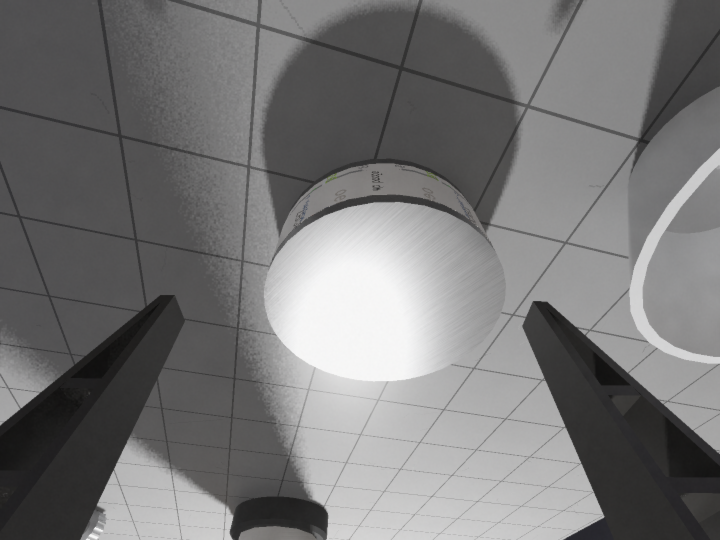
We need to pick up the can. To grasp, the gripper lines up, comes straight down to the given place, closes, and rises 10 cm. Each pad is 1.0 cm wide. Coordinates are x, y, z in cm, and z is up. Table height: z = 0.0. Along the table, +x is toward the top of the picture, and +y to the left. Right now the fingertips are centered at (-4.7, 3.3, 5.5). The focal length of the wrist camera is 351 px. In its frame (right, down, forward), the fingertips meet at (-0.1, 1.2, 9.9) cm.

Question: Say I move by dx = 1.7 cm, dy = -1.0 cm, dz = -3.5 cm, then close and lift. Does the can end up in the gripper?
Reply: No

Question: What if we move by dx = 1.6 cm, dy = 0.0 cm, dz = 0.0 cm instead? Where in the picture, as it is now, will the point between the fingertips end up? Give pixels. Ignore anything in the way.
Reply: (354, 265)

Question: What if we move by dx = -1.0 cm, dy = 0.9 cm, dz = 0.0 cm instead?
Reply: (324, 334)

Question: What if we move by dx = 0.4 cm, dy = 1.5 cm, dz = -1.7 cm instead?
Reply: (308, 263)

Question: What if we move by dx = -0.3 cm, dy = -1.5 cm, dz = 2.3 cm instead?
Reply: (418, 390)

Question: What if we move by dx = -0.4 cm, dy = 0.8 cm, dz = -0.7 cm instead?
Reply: (328, 304)

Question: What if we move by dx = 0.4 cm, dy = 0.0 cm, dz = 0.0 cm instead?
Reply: (354, 299)

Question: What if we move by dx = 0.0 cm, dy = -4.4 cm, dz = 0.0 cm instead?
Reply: (509, 311)
